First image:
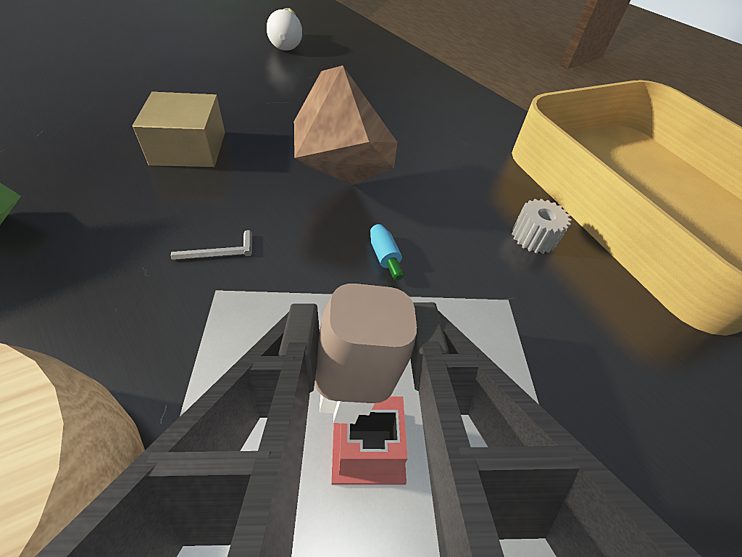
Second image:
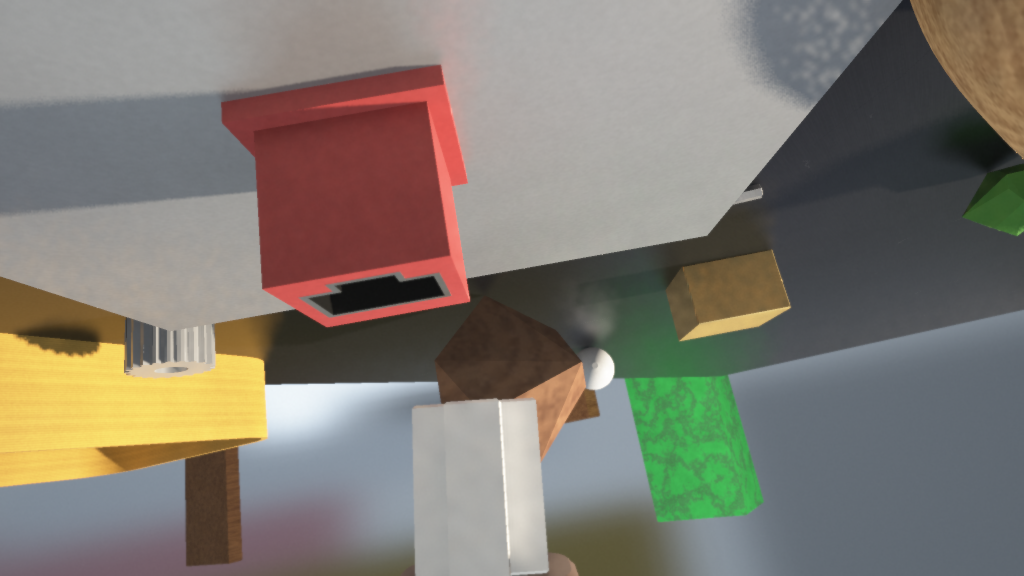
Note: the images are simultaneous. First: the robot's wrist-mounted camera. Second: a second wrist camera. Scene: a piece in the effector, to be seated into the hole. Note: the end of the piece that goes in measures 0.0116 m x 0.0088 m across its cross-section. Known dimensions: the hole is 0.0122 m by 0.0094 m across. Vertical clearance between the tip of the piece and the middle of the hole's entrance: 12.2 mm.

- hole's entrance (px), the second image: x=380, y=296
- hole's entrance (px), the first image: x=373, y=425

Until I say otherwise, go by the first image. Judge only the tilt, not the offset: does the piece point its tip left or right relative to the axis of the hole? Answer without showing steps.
left

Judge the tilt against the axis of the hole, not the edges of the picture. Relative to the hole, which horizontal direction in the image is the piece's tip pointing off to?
Left
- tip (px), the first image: x=344, y=400
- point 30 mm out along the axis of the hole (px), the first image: x=385, y=374
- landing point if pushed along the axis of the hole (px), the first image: x=343, y=419

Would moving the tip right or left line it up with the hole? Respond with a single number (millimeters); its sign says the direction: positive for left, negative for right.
-8.0

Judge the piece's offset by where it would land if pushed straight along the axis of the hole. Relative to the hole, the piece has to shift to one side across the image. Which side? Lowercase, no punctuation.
right

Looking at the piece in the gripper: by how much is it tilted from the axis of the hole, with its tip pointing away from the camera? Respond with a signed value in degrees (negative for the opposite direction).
-2
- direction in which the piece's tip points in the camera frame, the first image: [-0.19, 0.64, 0.75]
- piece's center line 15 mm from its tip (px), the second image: x=485, y=569
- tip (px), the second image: x=476, y=403
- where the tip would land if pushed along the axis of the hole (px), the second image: x=458, y=287
